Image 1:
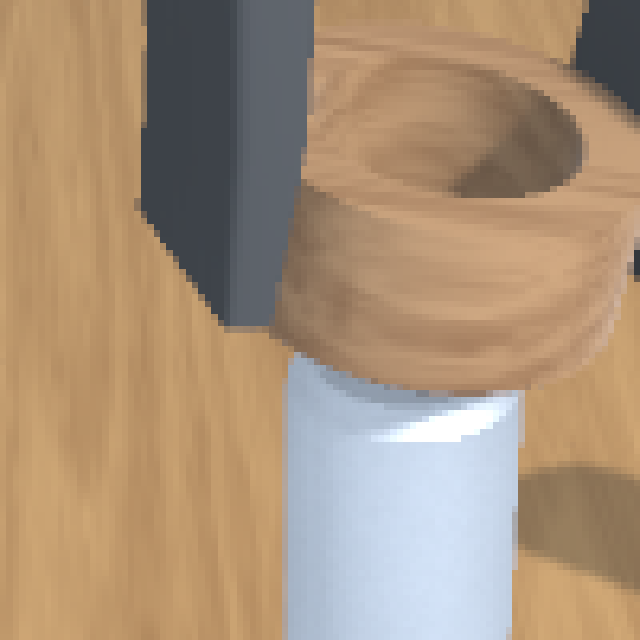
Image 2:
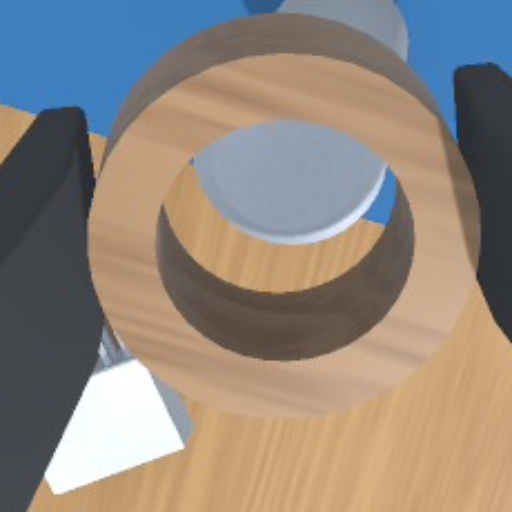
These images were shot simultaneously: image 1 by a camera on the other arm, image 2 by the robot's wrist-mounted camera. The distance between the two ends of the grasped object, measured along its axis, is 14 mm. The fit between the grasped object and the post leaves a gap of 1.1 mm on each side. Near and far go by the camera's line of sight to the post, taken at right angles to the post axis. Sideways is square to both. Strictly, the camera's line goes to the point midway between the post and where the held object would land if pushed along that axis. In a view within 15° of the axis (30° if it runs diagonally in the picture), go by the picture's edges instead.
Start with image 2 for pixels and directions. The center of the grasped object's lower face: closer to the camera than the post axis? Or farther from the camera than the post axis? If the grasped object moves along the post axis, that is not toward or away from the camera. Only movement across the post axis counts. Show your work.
Image 2: leading end at (279, 185), post at (287, 155)
Image 1: leading end at (412, 280), post at (404, 357)
Let g be the gap along the axis, d the offset away from image 2's camera, and s the offset to the right in image 2
s ≈ 0.5 mm
In image 2 it looks 2.6 mm out along the axis: 0.26 g + 0.97 d - 0.01 s = 2.6
In image 1 it looks 5.8 mm out along the axis: 0.85 g - 0.52 d - 0.02 s = 5.8
Solving: g = 7.3 mm, d = 0.7 mm
Answer: farther
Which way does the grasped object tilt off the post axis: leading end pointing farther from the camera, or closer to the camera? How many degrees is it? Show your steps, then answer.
Leading end at (279, 185)
10 mm back along its center line: (283, 227)
If it were straight, that would be at (265, 217)
The difference has a component of 2.2 px farther from the camera
At about 11.77 px/mm, that's 2.2 / 11.77 = 0.2 mm
Its tail end leans asin(0.2 / 10) = 1° that way, so its leading end points closer to the camera
Answer: closer, 1°
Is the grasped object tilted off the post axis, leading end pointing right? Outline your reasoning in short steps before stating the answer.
Leading end at (279, 185)
10 mm back along its center line: (283, 227)
If it were straight, that would be at (265, 217)
The difference has a component of 21.3 px right
At about 12.35 px/mm, that's 21.3 / 12.35 = 1.7 mm
Its tail end leans asin(1.7 / 10) = 10° that way, so its leading end points left
Answer: no
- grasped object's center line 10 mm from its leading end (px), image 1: (439, 167)
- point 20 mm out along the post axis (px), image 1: (411, 126)
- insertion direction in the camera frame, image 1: [0.04, 0.82, 0.57]
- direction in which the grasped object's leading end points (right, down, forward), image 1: [-0.12, 0.79, 0.61]
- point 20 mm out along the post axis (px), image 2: (259, 216)
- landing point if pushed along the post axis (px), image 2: (288, 164)
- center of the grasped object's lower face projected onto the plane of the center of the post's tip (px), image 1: (410, 362)
